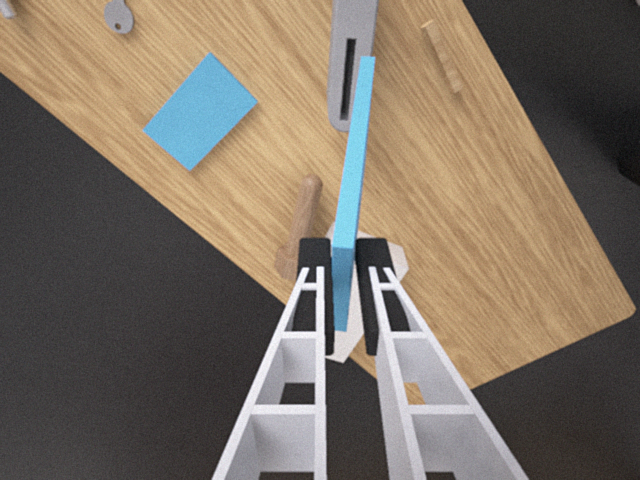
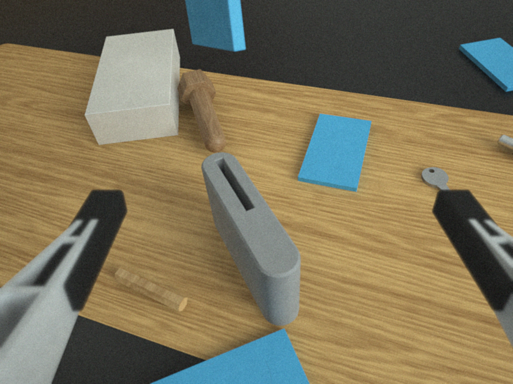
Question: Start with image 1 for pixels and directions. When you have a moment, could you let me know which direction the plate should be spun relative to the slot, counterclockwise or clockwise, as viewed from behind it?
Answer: Clockwise
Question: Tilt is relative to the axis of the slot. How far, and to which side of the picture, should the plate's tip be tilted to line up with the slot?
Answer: 8° to the left
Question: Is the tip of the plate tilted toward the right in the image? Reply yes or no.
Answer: yes
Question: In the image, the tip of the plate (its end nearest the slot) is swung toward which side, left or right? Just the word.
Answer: right
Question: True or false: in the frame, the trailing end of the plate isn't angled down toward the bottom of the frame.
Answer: False
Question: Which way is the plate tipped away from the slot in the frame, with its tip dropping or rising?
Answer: rising
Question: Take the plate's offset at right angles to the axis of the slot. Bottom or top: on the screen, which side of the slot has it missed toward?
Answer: top
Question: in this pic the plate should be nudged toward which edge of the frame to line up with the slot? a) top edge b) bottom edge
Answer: b
